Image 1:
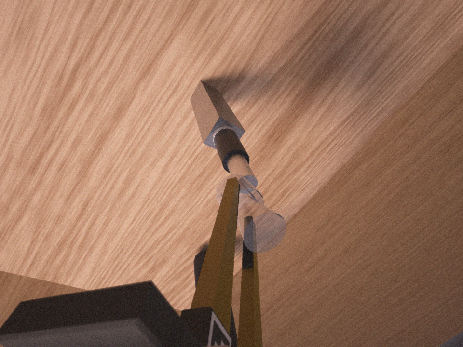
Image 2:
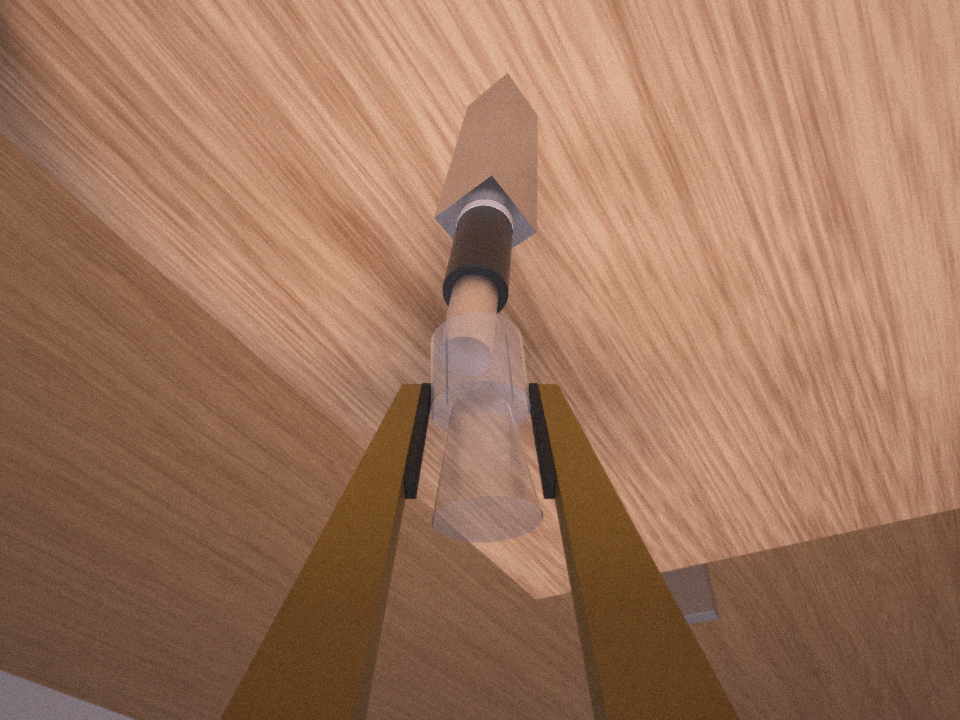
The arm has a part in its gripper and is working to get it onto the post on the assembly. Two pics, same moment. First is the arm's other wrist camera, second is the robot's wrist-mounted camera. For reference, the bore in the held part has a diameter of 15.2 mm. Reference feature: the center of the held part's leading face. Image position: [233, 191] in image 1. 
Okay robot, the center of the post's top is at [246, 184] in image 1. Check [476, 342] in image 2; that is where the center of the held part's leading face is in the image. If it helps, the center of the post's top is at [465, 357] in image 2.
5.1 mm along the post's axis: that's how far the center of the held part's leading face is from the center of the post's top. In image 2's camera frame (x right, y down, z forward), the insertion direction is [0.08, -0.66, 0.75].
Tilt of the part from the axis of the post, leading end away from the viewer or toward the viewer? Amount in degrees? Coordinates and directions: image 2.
toward, 8°
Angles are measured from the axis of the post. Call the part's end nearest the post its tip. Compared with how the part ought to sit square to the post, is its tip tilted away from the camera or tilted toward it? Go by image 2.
Toward it
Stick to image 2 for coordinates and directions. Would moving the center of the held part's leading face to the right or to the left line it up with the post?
left
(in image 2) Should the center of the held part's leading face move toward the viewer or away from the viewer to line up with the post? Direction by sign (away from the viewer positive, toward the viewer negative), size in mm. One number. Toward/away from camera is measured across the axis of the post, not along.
9.9
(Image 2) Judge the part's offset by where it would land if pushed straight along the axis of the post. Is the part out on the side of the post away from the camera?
No
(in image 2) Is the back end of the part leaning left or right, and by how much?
Right, 8°
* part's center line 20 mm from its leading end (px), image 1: [244, 206]
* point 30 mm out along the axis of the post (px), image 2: [452, 445]
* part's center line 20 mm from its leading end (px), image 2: [480, 409]
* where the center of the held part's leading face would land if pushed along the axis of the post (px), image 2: [478, 329]
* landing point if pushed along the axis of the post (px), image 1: [231, 186]
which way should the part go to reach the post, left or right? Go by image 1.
right
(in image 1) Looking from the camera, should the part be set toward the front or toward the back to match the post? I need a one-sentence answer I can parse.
It should be set toward the back.
